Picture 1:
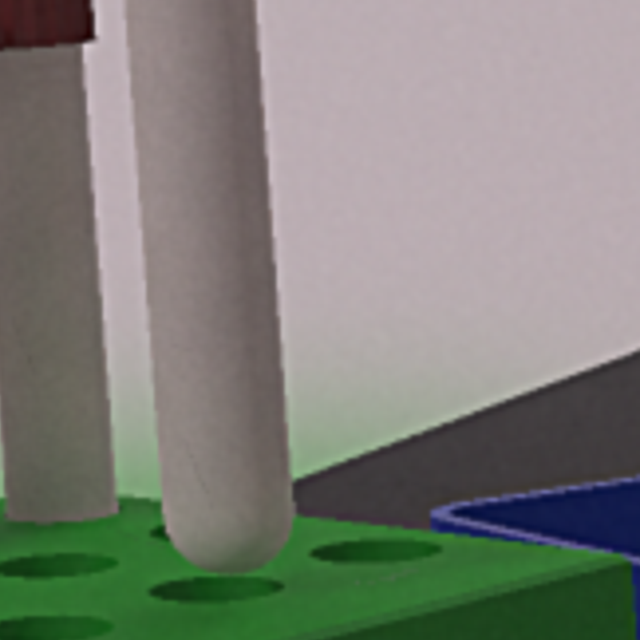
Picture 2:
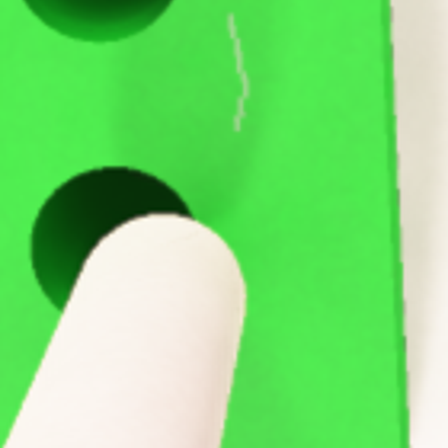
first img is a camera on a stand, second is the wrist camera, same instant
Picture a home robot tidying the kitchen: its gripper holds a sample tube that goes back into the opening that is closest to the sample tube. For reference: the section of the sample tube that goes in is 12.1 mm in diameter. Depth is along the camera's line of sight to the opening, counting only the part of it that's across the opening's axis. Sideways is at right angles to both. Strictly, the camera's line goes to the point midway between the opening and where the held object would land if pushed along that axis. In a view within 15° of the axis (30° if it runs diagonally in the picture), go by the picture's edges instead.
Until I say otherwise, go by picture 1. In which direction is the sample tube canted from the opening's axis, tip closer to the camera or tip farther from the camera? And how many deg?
0°
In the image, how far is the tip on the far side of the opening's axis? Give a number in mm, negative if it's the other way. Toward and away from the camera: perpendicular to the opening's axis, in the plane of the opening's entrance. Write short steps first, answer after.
Picture 1: tip at (232, 573), opening at (215, 588)
Picture 2: tip at (168, 277), opening at (115, 249)
Let g be the gap along the axis, d the offset away from picture 1's camera, and s the offset to the right in picture 1
s ≈ 1.7 mm
In picture 1 it looks 1.4 mm out along the axis: 0.98 g + 0.19 d = 1.4
In picture 2 it looks 4.5 mm across the axis (right is positive): -0.94 d + 0.35 s = 4.5
Solving: g = 2.2 mm, d = -4.2 mm
So: -4.2
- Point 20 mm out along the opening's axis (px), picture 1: (200, 380)
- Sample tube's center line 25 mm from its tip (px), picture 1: (212, 309)
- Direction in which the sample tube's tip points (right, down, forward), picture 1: [0.08, 1.00, 0.04]
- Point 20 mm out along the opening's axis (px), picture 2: (83, 327)
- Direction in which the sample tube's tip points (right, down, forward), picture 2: [-0.03, -0.14, 0.99]
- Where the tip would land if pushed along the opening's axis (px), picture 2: (171, 269)
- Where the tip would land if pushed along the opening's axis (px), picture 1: (234, 596)
